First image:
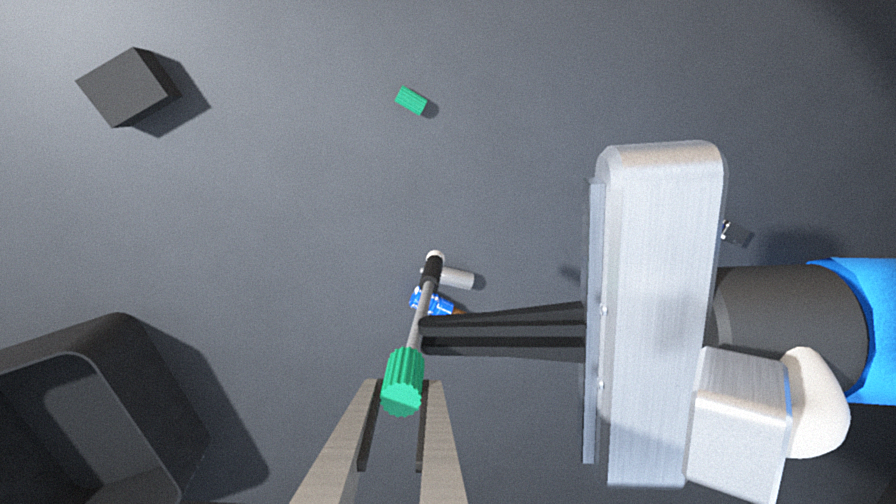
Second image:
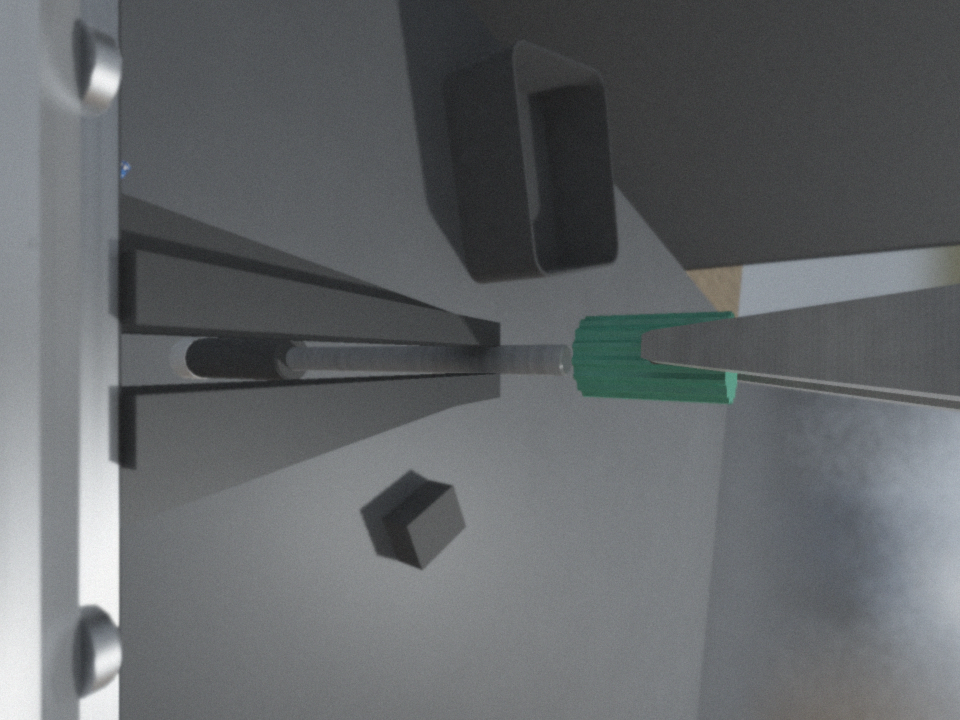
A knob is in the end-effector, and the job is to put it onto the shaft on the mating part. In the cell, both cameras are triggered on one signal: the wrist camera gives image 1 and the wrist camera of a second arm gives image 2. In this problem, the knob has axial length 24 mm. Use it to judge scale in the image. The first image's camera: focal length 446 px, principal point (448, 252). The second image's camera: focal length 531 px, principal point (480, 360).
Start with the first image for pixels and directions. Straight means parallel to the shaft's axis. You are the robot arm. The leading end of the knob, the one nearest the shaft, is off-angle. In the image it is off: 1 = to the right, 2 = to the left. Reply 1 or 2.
2
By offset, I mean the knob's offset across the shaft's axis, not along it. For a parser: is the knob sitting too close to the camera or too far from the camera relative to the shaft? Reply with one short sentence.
It is too far from the camera.
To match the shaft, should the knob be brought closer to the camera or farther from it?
Closer
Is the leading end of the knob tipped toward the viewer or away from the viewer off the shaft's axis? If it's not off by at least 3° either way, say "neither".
neither
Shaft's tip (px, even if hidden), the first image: (410, 356)
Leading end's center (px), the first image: (406, 362)
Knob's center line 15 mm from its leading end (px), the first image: (403, 384)
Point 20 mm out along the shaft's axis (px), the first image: (403, 386)
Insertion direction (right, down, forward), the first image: [0.06, -0.33, 0.94]
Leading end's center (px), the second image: (587, 356)
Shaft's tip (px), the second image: (567, 360)
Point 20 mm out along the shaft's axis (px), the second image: (682, 361)
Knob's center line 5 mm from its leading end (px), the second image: (614, 356)
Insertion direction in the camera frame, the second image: [-0.87, -0.01, 0.49]
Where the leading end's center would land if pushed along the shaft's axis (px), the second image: (569, 356)
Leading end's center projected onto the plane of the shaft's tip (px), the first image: (407, 357)
